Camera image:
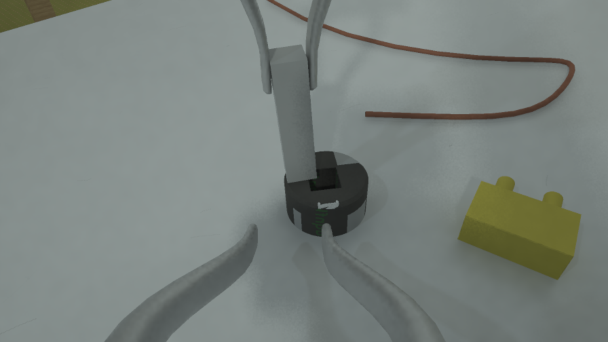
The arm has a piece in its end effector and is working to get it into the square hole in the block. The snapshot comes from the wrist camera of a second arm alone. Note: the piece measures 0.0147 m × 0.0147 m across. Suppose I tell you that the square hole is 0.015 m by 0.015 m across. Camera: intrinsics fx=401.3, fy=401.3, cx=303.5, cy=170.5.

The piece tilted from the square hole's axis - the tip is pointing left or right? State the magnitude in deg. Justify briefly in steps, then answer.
Tip at (299, 171)
50 mm back along its center line: (289, 82)
If it were straight, that would be at (294, 83)
The difference has a component of 5.0 px left
At about 2.36 px/mm, that's 5.0 / 2.36 = 2.1 mm
Its top leans asin(2.1 / 50) = 2° that way, so its tip points right
=> 2° right
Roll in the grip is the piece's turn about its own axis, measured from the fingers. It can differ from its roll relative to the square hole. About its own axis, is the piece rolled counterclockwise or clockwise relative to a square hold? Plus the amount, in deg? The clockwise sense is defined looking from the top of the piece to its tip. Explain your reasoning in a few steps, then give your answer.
Across its tip, its midline runs from (285, 173) to (314, 168)
Square in the fingers, that would run from (285, 173) to (314, 168)
So it's rolled about 0°
=> 0°
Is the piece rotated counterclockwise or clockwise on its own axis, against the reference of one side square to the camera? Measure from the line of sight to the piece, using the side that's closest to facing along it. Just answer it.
Counterclockwise
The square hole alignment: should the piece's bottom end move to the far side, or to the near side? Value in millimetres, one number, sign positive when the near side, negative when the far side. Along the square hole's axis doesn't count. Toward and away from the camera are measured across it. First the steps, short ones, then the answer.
Tip at (299, 171), square hole at (323, 178)
Gap along the axis ≈ 0.6 mm
Pushed straight in, it lands at (300, 171)
Its miss has a component of 7.5 px to the far side
Scale that way ≈ 1.34 px/mm
Offset = 7.5 / 1.34 = 5.6 mm
=> 5.6
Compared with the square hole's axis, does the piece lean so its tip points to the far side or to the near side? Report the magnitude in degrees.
1° to the near side
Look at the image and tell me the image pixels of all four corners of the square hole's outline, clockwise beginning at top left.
(306, 170), (335, 167), (341, 187), (310, 190)
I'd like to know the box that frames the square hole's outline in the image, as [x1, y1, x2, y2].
[306, 167, 341, 190]
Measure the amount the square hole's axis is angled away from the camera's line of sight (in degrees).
47
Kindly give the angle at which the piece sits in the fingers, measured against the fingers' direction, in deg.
4
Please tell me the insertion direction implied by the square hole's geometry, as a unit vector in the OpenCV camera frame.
[0.04, 0.75, 0.67]
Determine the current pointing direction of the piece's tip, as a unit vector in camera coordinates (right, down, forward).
[0.08, 0.75, 0.66]
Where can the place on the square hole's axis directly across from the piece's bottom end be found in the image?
(323, 177)
